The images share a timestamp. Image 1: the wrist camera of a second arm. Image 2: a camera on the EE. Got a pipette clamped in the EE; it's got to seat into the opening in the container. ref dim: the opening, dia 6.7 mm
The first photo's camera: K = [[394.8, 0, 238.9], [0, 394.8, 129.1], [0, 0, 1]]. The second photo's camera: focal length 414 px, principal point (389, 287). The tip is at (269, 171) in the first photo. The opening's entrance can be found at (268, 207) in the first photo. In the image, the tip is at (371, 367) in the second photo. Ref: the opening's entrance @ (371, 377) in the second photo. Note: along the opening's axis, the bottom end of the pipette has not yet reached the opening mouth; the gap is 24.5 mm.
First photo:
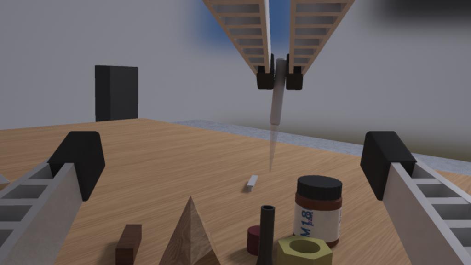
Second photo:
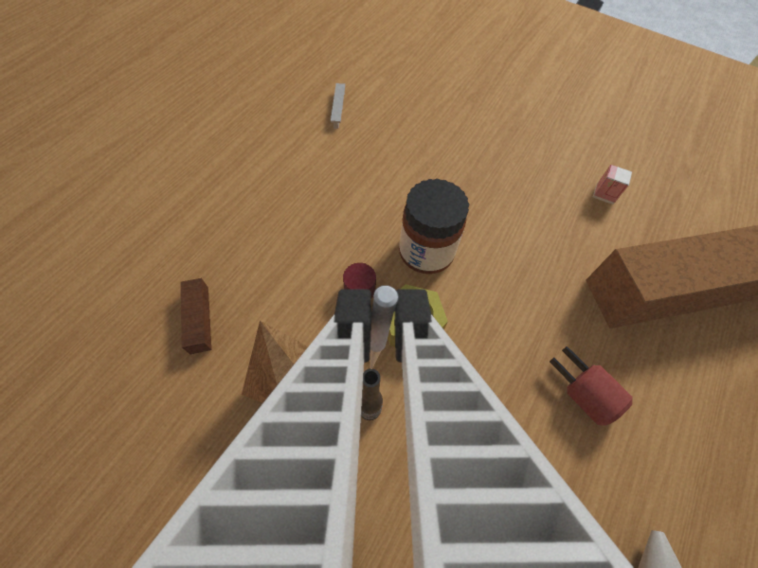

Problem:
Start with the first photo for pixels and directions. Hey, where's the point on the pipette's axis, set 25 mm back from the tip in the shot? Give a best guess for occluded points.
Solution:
(274, 132)
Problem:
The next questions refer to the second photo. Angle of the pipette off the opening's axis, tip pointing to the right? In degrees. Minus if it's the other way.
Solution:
-3
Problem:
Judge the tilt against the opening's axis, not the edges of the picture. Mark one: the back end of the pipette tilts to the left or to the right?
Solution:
right
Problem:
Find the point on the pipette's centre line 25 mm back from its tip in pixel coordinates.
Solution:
(375, 348)
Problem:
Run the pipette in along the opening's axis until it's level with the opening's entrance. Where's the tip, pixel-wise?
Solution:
(370, 383)
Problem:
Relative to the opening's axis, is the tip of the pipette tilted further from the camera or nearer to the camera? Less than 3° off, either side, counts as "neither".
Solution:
neither
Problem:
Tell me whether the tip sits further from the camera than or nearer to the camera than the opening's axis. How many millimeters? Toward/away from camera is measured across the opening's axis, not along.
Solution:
2.6 mm nearer
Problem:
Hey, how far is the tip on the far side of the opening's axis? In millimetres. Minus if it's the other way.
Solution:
-2.6
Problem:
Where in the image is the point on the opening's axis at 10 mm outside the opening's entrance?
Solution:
(371, 371)
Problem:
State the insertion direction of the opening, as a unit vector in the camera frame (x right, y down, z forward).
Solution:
[-0.05, 0.47, 0.88]
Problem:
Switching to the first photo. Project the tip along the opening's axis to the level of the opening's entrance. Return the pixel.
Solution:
(267, 208)
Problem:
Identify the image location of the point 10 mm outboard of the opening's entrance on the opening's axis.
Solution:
(268, 192)
